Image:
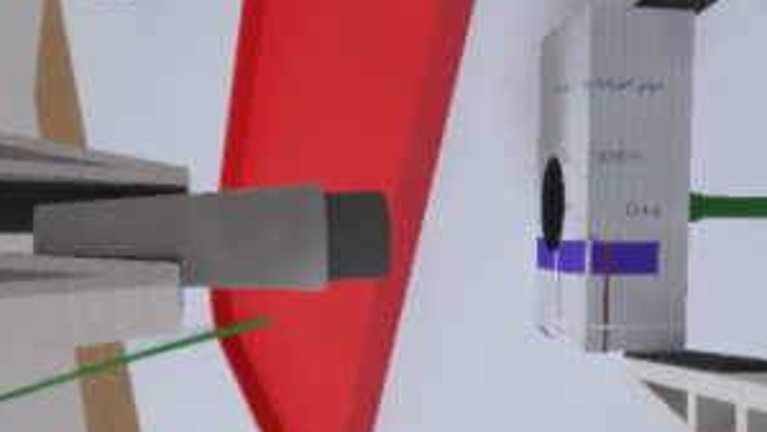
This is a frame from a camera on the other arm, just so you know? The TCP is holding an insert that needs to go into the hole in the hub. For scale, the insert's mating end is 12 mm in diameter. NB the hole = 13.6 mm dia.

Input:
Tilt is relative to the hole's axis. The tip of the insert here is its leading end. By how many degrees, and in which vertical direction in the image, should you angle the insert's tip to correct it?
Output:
2° down
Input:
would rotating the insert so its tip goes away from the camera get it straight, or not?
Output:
no
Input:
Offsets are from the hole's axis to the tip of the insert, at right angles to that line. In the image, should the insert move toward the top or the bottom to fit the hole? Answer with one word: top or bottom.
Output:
top
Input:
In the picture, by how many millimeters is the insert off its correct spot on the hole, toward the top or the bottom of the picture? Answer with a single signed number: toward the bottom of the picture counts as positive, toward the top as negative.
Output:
+4.5 mm
